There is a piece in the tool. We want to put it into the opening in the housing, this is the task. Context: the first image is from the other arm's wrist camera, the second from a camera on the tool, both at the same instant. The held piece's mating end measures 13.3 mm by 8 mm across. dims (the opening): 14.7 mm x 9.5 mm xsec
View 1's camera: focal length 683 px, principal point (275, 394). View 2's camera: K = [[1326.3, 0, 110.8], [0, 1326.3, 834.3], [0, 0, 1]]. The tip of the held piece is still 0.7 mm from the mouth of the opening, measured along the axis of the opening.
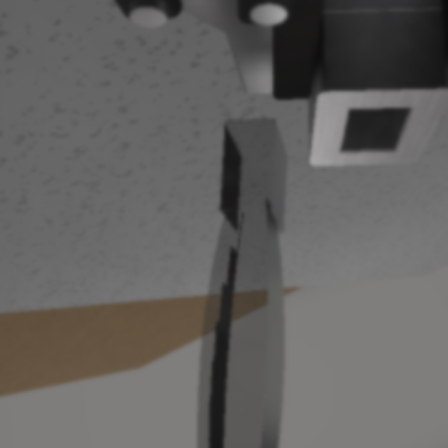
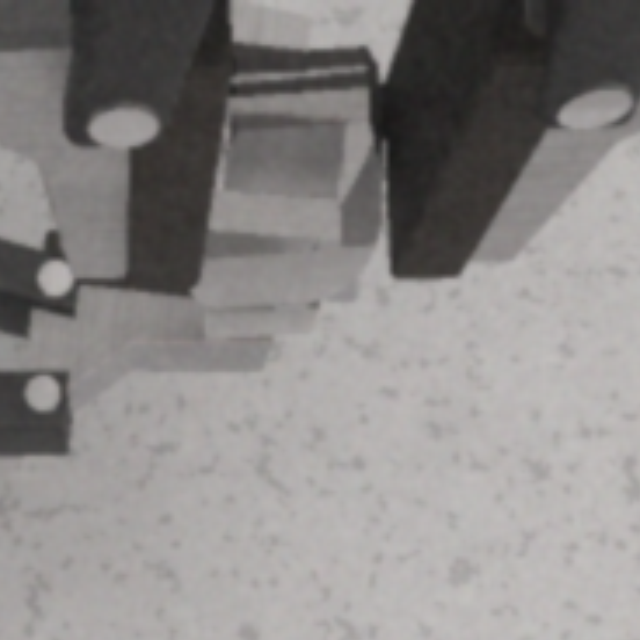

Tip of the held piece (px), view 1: (257, 135)
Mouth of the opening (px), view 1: (374, 131)
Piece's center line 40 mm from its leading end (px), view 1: (244, 379)
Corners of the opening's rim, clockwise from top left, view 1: (350, 109), (411, 108), (394, 151), (341, 152)
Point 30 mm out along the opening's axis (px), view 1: (381, 309)
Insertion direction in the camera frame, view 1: [-0.03, -0.99, 0.10]
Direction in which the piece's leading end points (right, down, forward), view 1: [0.05, -1.00, 0.04]
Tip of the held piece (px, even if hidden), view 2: (256, 305)
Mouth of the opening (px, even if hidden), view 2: (283, 154)
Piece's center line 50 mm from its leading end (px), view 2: (283, 174)
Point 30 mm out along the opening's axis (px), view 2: (290, 29)
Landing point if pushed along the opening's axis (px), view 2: (256, 306)
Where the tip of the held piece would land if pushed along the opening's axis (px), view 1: (257, 131)
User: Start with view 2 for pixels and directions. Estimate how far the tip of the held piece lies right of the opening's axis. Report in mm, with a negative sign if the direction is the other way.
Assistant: -3.0
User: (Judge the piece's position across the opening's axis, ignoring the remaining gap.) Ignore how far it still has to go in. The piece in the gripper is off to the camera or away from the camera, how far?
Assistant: To the camera, 19.0 mm.
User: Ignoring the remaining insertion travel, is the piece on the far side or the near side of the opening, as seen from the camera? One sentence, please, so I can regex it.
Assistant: It is on the near side.
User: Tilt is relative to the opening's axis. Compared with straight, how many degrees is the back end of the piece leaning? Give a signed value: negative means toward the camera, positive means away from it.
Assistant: -5°
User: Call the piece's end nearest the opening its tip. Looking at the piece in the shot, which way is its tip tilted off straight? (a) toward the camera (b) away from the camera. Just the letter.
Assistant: b
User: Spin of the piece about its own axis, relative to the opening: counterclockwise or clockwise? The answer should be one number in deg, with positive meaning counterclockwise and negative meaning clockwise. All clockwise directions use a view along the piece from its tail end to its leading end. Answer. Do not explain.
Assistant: 9
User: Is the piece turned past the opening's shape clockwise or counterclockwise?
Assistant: counterclockwise
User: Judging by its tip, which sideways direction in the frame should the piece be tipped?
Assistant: Right
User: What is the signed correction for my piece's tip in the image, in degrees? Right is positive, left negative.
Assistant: 3°
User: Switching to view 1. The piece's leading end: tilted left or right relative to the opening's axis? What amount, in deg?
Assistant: Right, 5°
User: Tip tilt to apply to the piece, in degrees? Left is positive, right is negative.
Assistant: +5°
